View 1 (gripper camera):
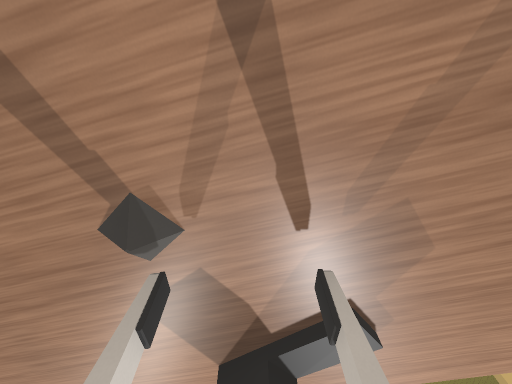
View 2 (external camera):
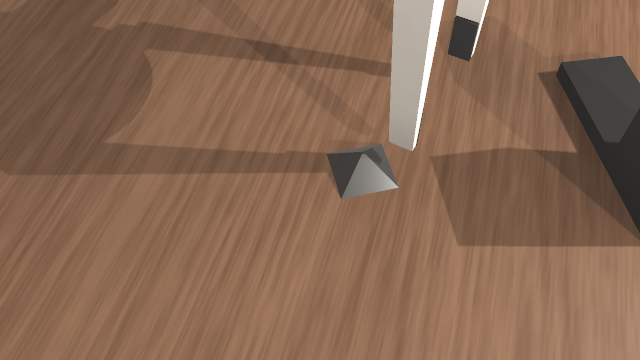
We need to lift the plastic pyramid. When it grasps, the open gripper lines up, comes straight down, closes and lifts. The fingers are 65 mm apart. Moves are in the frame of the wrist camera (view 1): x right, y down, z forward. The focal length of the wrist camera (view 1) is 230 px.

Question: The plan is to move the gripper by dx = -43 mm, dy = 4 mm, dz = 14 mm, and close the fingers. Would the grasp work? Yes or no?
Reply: No

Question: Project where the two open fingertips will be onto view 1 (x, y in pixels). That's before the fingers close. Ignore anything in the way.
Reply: [92, 277] and [222, 275]

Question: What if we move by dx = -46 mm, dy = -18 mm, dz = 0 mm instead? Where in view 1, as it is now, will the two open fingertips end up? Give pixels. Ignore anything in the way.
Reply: [63, 239] and [211, 236]
